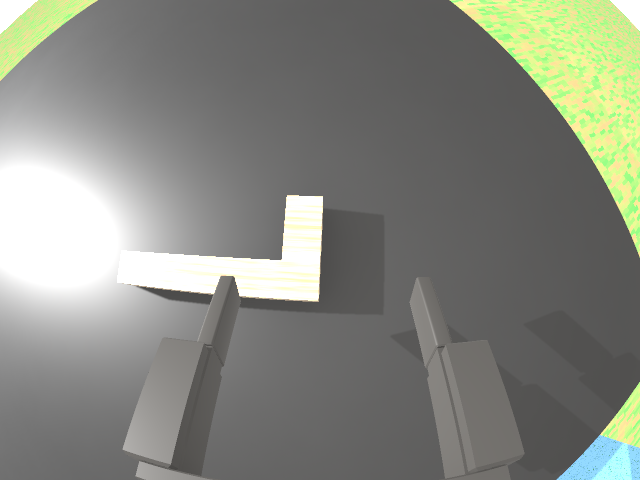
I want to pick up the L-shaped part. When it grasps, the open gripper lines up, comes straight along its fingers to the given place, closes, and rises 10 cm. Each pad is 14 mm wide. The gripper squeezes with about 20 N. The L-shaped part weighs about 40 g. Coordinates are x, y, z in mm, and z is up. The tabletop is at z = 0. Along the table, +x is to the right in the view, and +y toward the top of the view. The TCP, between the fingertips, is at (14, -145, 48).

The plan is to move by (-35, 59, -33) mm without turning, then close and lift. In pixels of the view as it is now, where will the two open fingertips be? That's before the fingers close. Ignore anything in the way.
(205, 195) and (330, 193)

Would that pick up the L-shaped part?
Yes.

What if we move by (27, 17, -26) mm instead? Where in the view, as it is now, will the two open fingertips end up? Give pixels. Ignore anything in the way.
(303, 261) and (443, 261)

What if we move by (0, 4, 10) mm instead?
(231, 277) and (418, 279)

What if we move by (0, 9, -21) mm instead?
(250, 274) and (400, 274)

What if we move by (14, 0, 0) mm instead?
(268, 289) and (441, 288)

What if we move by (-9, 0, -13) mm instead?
(227, 290) and (386, 292)

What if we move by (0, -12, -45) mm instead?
(259, 316) and (391, 317)

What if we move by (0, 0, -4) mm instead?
(240, 289) and (410, 290)
